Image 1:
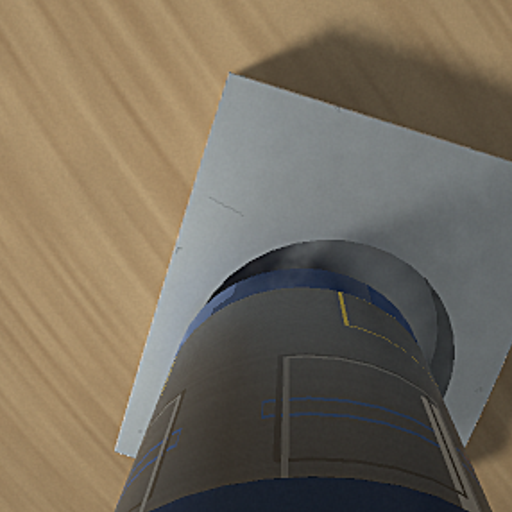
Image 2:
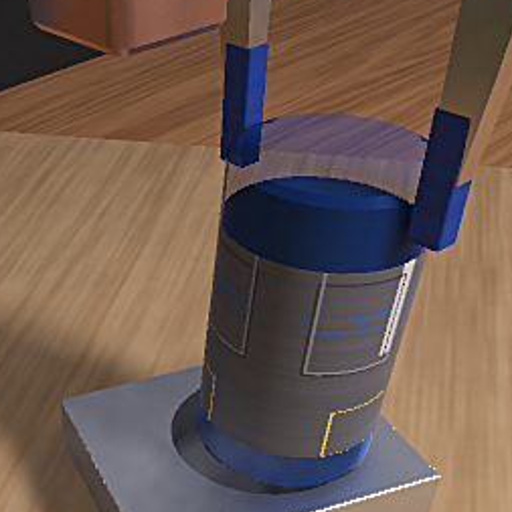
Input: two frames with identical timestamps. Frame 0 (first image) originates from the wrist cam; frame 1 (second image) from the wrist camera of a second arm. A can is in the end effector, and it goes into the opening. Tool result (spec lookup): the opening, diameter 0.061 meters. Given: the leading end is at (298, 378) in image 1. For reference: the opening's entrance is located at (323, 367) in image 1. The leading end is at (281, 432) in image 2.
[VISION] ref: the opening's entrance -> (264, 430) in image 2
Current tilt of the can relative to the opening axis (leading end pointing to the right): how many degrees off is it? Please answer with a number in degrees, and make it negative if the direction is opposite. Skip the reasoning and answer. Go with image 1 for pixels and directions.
2

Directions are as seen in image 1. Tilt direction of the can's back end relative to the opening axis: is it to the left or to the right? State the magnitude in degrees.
Left, 2 degrees

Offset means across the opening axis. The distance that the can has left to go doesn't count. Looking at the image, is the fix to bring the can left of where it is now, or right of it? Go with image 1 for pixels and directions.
The fix is to bring it right.

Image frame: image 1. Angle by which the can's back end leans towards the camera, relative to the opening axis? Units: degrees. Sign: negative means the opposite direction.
-2

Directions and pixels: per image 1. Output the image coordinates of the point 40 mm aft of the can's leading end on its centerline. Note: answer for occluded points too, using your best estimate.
(301, 487)

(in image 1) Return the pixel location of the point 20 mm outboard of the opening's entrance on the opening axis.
(332, 410)

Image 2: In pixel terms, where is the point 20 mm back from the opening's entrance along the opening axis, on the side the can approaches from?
(270, 380)

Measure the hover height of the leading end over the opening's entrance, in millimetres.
1 mm

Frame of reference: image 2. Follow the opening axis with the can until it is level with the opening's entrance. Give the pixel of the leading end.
(280, 436)

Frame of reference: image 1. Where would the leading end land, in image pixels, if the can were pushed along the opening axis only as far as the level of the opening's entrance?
(298, 375)

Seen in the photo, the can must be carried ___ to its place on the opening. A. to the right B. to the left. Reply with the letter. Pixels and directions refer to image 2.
B

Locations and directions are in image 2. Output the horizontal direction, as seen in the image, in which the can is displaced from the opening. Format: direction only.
right
